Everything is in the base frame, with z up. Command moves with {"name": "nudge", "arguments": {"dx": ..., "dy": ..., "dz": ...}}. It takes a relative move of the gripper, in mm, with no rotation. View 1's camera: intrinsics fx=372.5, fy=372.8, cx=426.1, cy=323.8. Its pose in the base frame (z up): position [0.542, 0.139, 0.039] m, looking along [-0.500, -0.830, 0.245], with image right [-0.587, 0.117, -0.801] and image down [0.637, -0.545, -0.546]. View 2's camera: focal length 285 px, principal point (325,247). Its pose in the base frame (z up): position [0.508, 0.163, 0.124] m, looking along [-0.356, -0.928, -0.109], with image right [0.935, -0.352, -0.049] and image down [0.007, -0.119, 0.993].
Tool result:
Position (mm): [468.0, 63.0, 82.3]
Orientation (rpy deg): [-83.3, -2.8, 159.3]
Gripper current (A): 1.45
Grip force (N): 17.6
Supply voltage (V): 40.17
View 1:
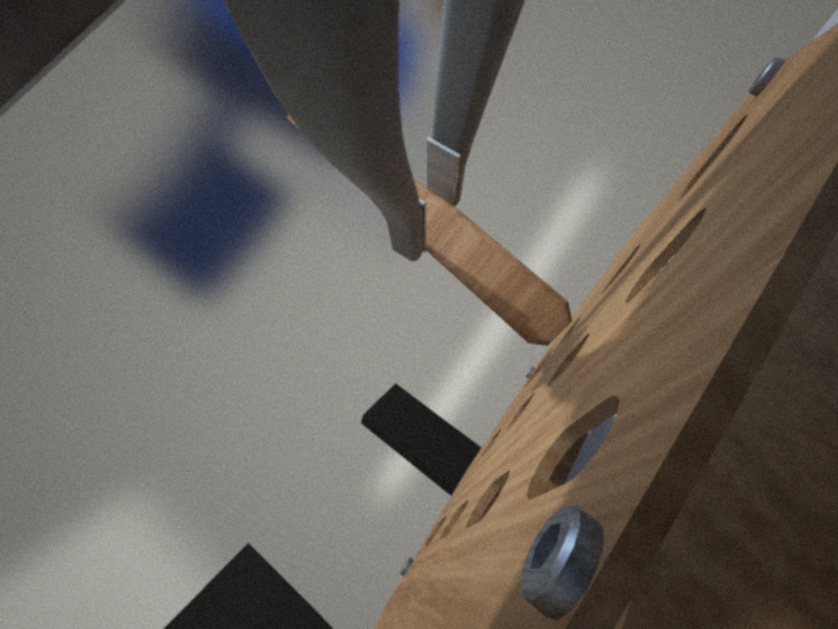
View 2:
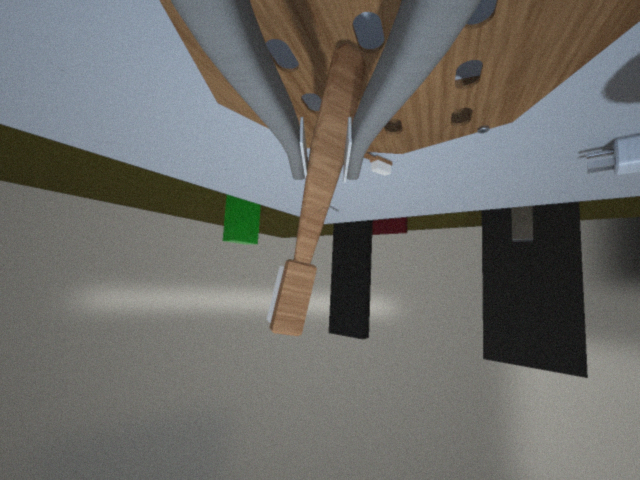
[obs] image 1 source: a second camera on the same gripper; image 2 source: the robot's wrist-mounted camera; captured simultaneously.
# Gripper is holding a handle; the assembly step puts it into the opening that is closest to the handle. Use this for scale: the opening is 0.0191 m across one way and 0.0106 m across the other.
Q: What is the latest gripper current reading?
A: 1.45 A
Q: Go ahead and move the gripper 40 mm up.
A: {"name": "nudge", "arguments": {"dx": 0.0, "dy": 0.0, "dz": 40.0}}
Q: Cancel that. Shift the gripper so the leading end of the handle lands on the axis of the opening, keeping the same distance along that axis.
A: {"name": "nudge", "arguments": {"dx": 6.7, "dy": 0.8, "dz": 0.0}}
